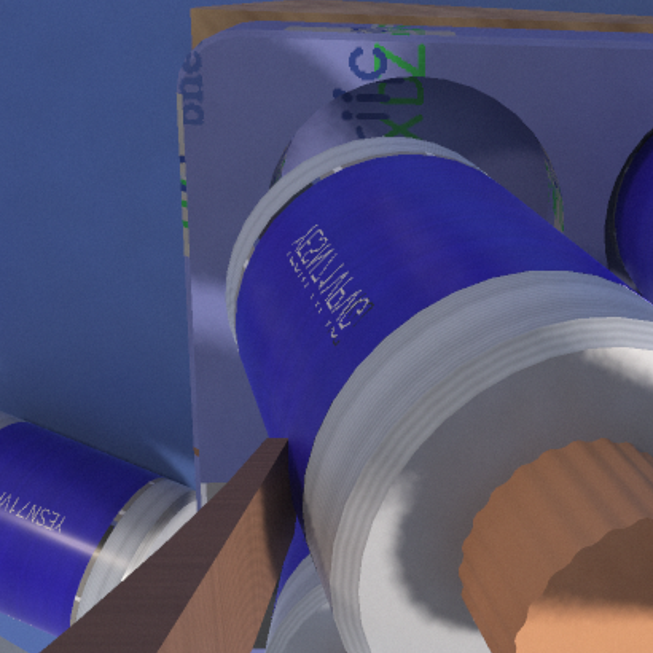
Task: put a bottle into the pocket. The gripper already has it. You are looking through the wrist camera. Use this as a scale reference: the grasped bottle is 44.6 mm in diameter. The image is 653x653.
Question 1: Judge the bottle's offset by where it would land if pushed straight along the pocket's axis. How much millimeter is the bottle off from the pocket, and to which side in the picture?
6 mm to the left
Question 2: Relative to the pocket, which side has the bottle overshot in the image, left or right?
Left
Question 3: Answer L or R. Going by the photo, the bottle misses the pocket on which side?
L
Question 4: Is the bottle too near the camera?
No
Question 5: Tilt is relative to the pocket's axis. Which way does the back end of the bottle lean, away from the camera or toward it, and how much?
Away from the camera, 4 degrees.
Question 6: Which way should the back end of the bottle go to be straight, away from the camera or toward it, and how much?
Toward the camera, 4 degrees.
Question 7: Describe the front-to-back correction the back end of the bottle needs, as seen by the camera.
Leaning toward the camera
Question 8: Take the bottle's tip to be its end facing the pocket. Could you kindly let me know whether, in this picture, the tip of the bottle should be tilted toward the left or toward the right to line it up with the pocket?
The tip should be tilted toward the right.
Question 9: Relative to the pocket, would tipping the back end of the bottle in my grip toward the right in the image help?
No
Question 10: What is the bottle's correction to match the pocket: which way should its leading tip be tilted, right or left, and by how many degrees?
Right, 18 degrees
